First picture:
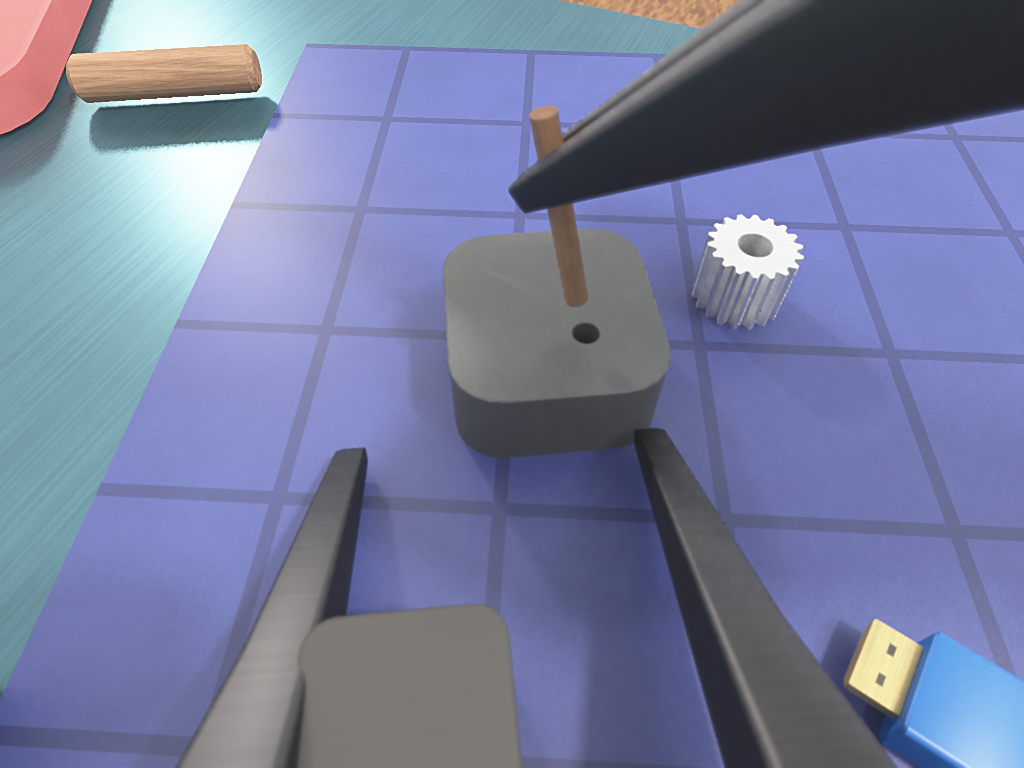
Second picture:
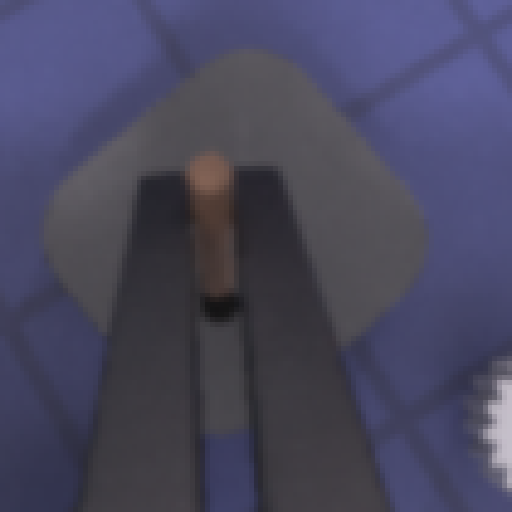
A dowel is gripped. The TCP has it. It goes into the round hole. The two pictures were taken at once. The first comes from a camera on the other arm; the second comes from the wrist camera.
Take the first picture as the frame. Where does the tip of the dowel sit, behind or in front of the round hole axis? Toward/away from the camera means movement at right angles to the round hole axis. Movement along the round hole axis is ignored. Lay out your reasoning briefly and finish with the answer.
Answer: Leading end at (576, 299), round hole at (586, 332)
Gap along the axis ≈ 8.9 mm
Pushed straight in, it lands at (573, 327)
Its miss has a component of 3.6 px away from the viewer
Scale that way ≈ 3.44 px/mm
Offset = 3.6 / 3.44 = 1.0 mm
So: Behind

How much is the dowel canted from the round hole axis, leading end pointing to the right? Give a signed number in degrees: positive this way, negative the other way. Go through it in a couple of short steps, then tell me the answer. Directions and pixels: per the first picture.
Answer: Leading end at (576, 299)
30 mm back along its center line: (553, 169)
If it were straight, that would be at (590, 178)
The difference has a component of 38.4 px to the left
At about 5.71 px/mm, that's 38.4 / 5.71 = 6.7 mm
Its upper end leans asin(6.7 / 30) = 13° that way, so its leading end points to the right
So: 13

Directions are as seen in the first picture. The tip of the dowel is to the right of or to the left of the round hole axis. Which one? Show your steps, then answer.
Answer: Leading end at (576, 299), round hole at (586, 332)
Gap along the axis ≈ 8.9 mm
Pushed straight in, it lands at (573, 327)
Its miss has a component of 13.3 px to the left
Scale that way ≈ 4.58 px/mm
Offset = 13.3 / 4.58 = 2.9 mm
So: Left

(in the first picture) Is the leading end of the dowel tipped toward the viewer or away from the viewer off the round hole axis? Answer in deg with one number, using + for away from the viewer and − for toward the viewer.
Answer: -5
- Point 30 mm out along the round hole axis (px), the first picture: (601, 224)
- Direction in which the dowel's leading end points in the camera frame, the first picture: [0.20, 0.68, 0.71]
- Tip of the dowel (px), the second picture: (216, 280)
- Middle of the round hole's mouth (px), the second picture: (219, 304)
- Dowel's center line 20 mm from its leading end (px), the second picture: (213, 233)
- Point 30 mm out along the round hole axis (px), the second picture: (217, 294)
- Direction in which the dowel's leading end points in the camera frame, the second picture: [0.01, 0.46, 0.89]
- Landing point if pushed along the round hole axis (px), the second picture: (217, 283)
